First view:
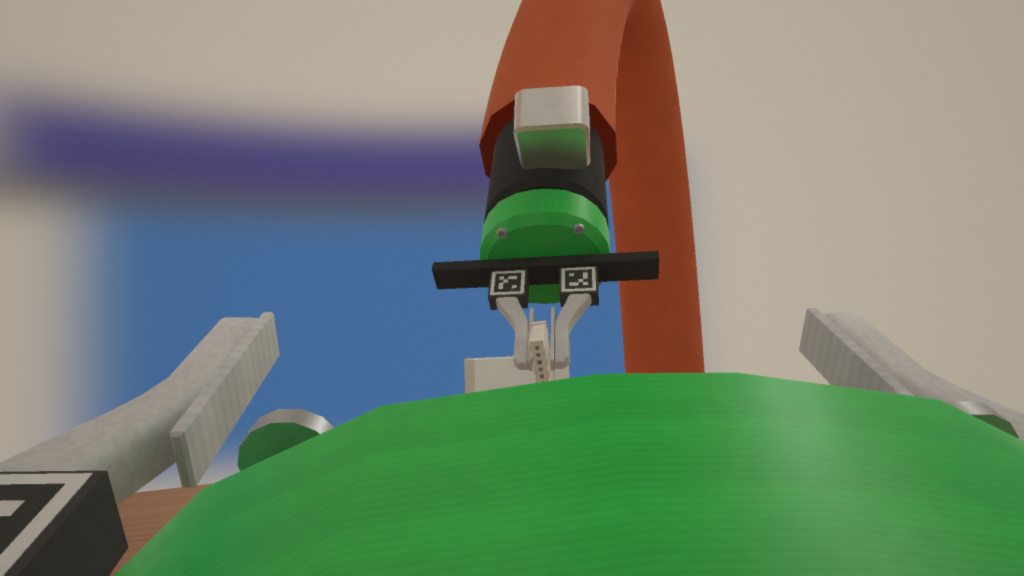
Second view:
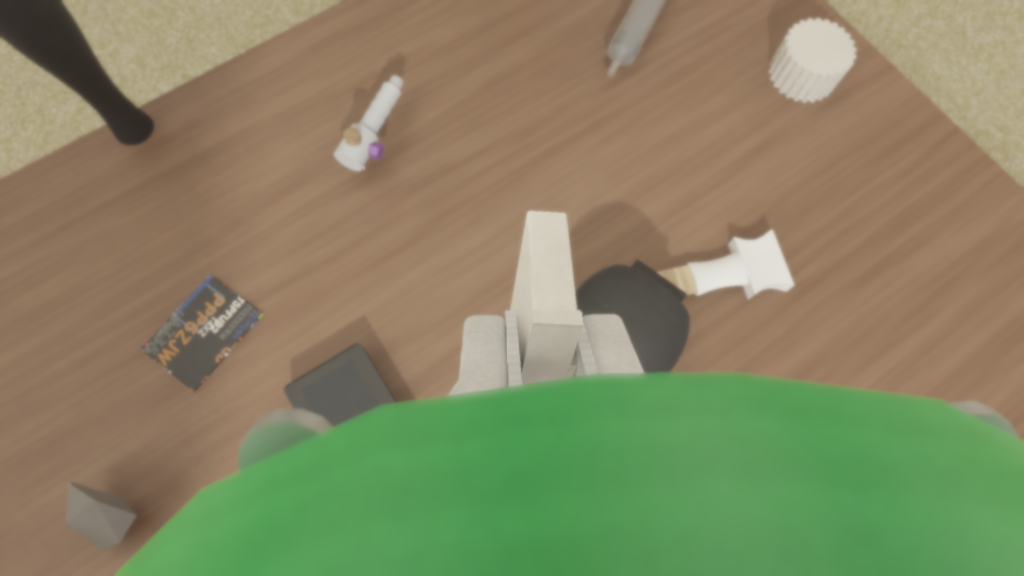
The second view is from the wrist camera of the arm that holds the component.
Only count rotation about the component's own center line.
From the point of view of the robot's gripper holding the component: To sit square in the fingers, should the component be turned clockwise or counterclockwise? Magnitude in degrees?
5° counterclockwise
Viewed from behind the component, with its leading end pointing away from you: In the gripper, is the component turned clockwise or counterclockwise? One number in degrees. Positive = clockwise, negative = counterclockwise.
5
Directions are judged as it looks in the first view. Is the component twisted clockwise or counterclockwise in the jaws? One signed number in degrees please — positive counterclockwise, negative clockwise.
5
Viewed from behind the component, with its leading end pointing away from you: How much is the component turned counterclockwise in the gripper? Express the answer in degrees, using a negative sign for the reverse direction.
-5
